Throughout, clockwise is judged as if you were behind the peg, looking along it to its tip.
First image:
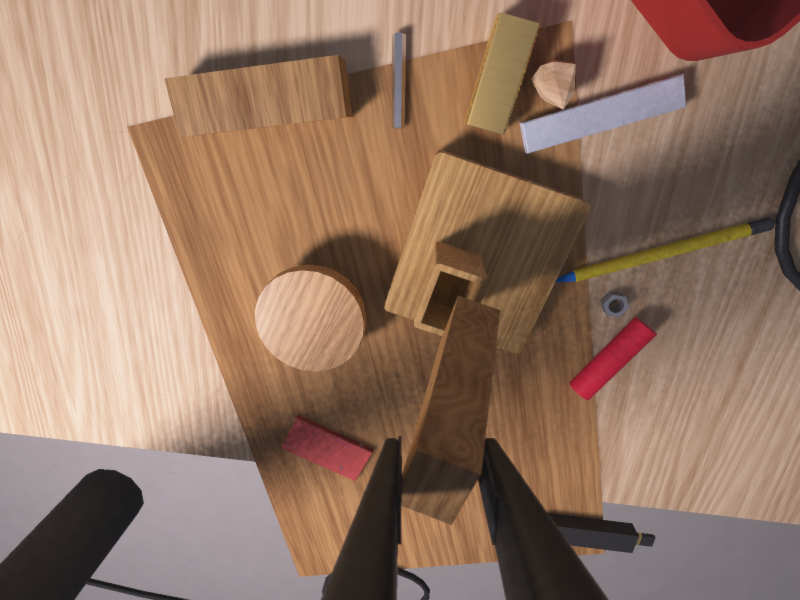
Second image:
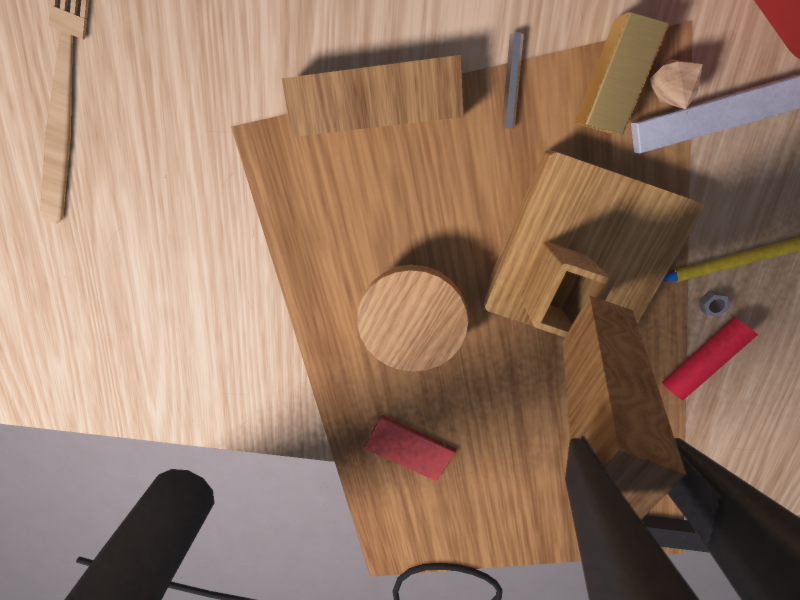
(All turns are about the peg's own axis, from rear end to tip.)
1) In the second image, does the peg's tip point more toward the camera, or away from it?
Away
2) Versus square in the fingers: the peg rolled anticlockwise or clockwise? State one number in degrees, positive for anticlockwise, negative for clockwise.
-15
